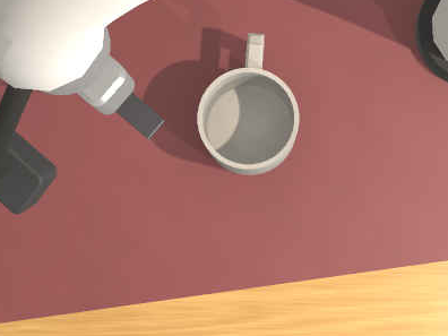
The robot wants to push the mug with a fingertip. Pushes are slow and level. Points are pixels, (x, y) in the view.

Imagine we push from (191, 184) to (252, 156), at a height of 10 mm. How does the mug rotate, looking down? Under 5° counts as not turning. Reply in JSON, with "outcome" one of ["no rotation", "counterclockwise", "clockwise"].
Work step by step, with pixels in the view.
In the view, it goes mostly right.
The center of mass is at (249, 116).
The push's line passes below the center of mass.
Pushing right, below the center of mass, turns it counterclockwise.
Answer: {"outcome": "counterclockwise"}
